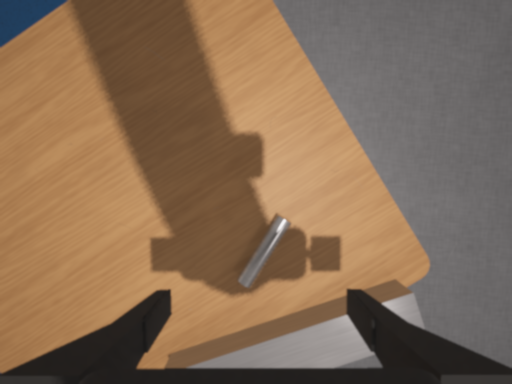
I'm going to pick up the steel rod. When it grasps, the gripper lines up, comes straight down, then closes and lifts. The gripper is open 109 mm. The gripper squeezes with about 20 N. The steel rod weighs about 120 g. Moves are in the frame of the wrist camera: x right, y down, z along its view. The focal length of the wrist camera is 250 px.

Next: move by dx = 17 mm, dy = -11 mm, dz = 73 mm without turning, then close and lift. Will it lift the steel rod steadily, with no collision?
No

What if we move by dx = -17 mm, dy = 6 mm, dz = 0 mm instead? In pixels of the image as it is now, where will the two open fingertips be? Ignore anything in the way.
(145, 310) and (319, 309)

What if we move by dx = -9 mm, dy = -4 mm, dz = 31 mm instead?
(173, 278) and (319, 277)

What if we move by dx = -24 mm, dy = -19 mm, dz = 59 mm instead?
(166, 249) and (293, 248)

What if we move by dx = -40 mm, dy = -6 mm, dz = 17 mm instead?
(122, 281) and (279, 280)

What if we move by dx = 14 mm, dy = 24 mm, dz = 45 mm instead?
(207, 307) and (342, 306)

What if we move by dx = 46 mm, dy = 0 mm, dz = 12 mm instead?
(245, 293) and (407, 292)

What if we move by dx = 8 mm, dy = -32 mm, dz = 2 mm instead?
(184, 249) and (357, 248)
